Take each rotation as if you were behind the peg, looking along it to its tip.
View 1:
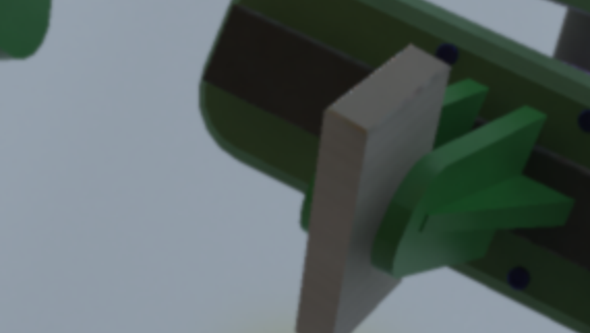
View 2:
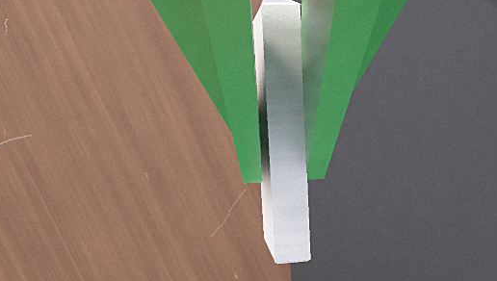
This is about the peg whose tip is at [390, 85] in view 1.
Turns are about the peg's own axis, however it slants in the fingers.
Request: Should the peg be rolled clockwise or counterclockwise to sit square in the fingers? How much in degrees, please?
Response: Clockwise, 6°
